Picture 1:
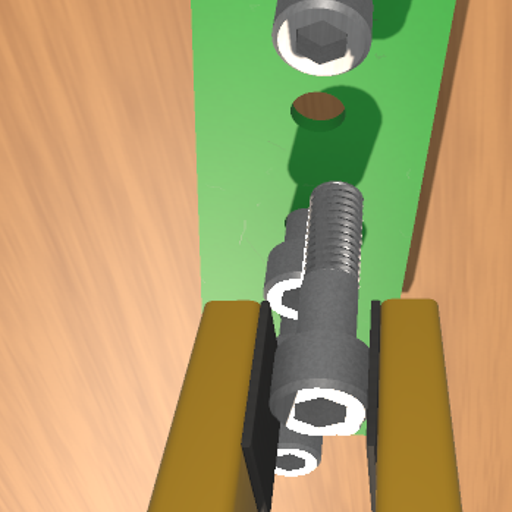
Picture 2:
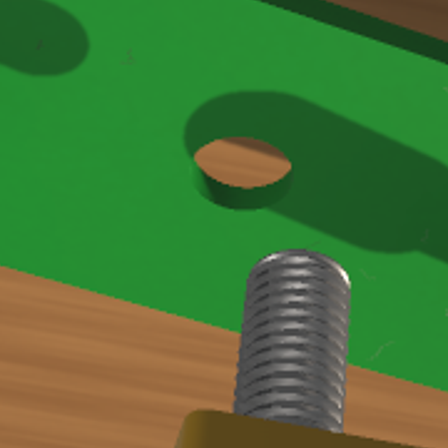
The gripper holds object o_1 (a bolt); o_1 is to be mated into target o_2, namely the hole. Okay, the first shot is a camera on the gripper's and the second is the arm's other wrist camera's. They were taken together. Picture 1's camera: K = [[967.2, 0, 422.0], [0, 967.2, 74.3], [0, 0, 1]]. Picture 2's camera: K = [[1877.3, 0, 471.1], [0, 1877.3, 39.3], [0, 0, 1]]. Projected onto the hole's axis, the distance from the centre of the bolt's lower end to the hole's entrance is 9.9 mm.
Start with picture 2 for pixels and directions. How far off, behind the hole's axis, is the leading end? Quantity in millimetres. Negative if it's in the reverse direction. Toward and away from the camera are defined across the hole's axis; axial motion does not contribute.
-1.9
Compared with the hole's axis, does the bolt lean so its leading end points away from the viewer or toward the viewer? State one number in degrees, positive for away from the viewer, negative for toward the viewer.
0.0
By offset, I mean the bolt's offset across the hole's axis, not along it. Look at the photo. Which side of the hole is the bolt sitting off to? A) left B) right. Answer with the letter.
B
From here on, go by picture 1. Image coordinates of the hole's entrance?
(318,112)
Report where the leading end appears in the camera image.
(336,197)
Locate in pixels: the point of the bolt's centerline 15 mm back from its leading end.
(327,312)
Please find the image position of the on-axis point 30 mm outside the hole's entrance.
(294,336)
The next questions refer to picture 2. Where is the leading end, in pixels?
(299,281)
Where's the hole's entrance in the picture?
(241,174)
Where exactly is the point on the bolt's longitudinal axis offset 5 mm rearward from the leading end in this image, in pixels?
(293,350)
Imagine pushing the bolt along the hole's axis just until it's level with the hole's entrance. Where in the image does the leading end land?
(308,158)
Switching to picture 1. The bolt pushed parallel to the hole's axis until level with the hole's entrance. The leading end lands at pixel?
(341,134)
